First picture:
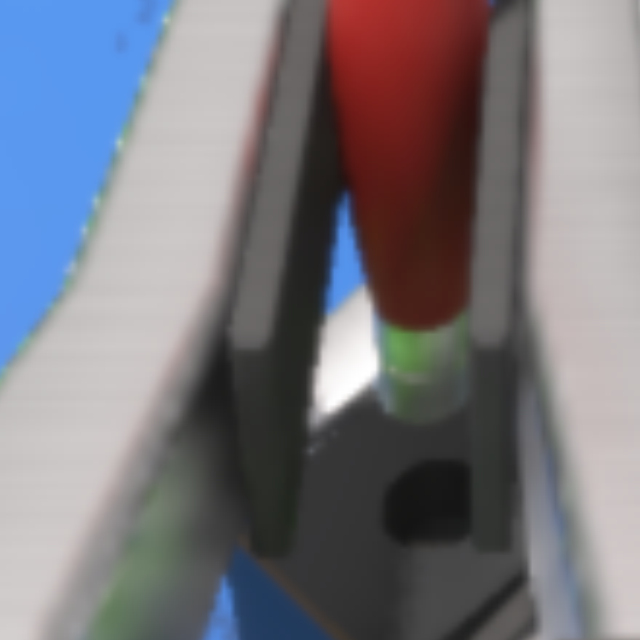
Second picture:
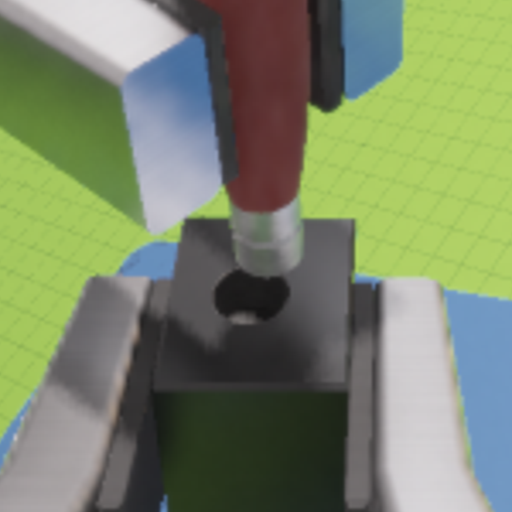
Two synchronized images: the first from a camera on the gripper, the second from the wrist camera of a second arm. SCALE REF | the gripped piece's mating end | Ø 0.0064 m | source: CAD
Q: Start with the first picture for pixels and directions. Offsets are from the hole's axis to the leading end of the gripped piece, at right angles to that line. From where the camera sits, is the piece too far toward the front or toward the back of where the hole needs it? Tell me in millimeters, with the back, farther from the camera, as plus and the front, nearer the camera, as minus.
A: +2.9 mm
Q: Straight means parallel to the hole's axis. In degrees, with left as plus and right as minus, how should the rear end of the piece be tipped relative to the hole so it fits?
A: +3°
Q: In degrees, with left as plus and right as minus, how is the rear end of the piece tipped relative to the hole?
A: -3°
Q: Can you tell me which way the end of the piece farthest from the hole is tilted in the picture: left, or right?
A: Right
